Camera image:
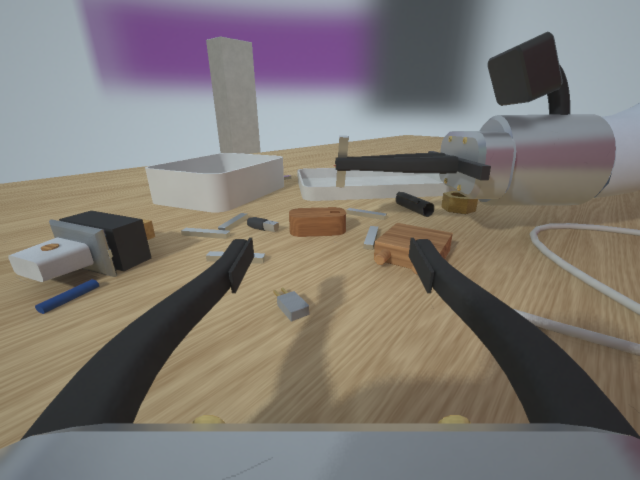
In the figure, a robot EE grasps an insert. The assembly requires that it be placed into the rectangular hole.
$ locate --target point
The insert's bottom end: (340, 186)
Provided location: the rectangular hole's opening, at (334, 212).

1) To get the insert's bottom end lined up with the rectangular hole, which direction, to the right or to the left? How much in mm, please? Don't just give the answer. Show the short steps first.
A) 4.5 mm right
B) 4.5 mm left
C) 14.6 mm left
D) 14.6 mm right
Lower end at (340, 186), rectangular hole at (334, 212)
Gap along the axis ≈ 24.6 mm
Pushed straight in, it lands at (339, 213)
Its miss has a component of 4.9 px to the right
Scale that way ≈ 1.1 px/mm
Offset = 4.9 / 1.1 = 4.5 mm
Final answer: B
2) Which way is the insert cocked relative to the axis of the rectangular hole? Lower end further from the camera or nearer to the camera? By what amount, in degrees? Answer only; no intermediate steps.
further, 9°
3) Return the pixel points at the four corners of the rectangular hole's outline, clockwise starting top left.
(329, 211), (339, 210), (340, 212), (330, 213)
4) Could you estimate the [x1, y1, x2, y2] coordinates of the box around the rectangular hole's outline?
[329, 210, 340, 213]
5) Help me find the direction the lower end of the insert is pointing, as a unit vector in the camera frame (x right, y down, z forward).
[-0.06, 0.85, 0.53]
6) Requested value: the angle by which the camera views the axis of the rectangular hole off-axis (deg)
72°
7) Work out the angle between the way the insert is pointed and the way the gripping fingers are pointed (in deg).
85°
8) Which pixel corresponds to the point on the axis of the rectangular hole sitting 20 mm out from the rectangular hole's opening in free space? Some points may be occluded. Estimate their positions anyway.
(335, 190)
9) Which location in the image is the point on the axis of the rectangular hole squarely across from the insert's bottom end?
(335, 185)
